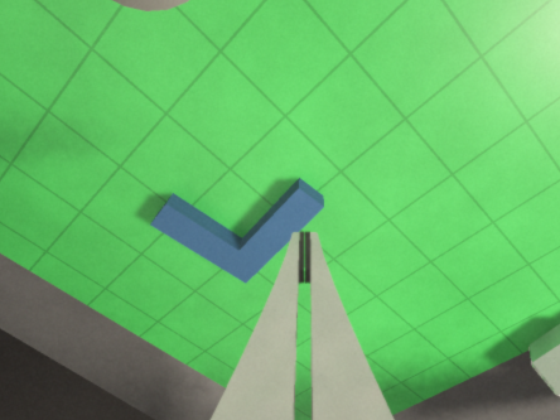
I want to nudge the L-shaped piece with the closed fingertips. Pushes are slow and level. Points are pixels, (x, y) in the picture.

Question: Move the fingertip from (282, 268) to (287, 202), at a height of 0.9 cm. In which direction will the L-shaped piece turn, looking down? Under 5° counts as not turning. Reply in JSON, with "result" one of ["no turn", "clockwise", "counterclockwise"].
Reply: {"result": "counterclockwise"}
